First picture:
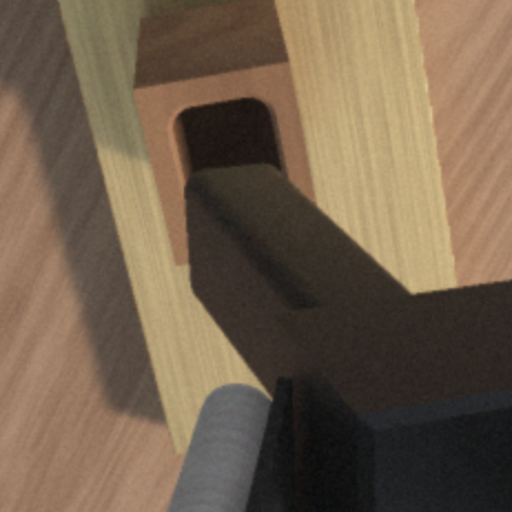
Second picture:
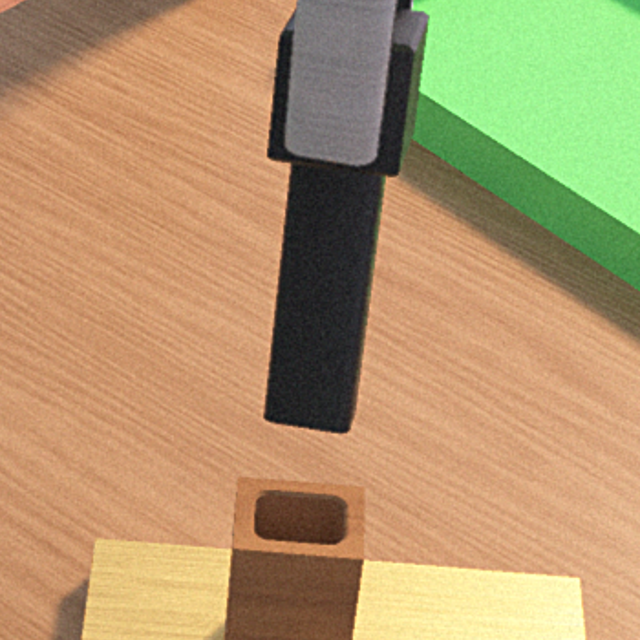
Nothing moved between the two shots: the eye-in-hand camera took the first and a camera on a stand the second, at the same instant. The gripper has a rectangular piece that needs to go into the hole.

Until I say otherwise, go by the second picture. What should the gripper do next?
Swing the rectangular piece's back end 14° toward the camera, pivoting on its tip. Roll it 9° counterclockwise, as seen from its back end. Then push it straight in.
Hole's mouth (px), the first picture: (231,166)
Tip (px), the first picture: (236,232)
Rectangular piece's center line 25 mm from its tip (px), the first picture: (300,304)
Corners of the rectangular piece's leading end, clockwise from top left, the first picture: (182,171), (281,161), (286,290), (191,303)
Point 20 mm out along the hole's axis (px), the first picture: (236,216)
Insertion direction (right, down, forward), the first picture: [-0.16, -0.46, 0.88]
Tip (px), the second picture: (309,414)
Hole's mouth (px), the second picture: (299,517)
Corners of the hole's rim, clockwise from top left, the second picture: (256,490), (345,498), (344,544), (253,536)
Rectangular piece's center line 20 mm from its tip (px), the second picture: (321,317)
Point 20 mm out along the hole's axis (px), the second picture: (308,440)
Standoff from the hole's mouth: 26.6 mm
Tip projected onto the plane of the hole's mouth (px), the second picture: (298,517)
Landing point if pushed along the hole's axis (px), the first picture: (229,164)
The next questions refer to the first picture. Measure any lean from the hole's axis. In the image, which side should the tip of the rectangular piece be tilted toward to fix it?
Right
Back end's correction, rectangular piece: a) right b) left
b
